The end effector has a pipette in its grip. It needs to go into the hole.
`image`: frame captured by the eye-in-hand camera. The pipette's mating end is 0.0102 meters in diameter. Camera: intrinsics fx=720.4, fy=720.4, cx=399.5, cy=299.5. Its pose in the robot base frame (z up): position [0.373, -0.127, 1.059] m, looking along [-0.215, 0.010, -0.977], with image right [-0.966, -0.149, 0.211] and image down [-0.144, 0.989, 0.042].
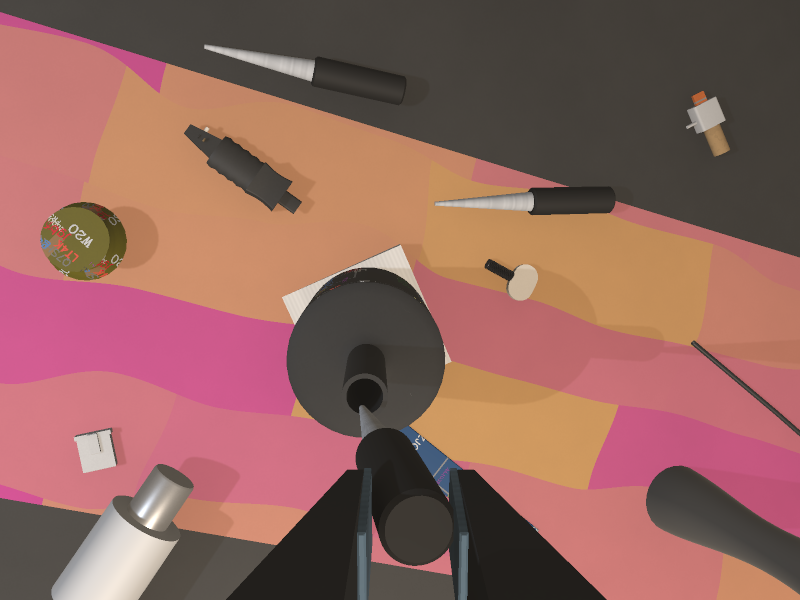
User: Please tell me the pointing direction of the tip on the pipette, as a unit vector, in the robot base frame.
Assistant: [-0.05, -0.04, -1.00]
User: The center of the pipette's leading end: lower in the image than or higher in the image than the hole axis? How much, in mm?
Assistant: 2.1 mm lower
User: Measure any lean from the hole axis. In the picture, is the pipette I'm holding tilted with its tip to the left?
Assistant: Yes
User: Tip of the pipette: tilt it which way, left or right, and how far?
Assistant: 7° to the right
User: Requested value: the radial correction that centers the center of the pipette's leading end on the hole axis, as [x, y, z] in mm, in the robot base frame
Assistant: [-0.3, -2.1, 0.3]
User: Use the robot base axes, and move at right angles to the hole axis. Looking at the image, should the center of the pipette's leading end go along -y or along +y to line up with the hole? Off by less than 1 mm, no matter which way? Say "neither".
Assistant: -y
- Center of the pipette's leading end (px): (362, 408)
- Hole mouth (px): (364, 396)
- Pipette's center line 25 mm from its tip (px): (371, 428)
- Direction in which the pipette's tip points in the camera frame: [-0.16, -0.08, 0.98]
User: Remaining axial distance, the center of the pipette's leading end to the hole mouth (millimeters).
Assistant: Unclear from nearly end-on: probably 0 to 23 mm. A look from the side would settle it.
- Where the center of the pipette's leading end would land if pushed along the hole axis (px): (362, 402)
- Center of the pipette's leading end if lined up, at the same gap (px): (364, 401)
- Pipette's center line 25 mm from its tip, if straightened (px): (361, 432)
